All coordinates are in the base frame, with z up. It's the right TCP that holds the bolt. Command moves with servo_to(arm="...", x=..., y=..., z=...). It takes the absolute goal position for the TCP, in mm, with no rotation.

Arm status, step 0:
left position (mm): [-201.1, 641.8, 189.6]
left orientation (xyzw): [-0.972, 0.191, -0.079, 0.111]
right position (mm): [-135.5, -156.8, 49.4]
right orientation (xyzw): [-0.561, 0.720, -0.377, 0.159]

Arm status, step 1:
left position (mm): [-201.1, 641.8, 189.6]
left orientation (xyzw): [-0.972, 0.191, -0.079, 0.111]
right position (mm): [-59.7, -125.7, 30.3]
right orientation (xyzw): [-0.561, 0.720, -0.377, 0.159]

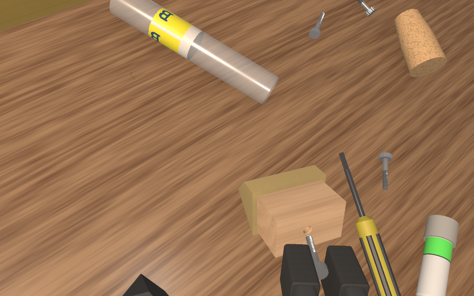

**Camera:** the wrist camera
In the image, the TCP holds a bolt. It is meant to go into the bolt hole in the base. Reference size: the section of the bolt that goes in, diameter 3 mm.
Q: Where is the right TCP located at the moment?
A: [-59.7, -125.7, 30.3]
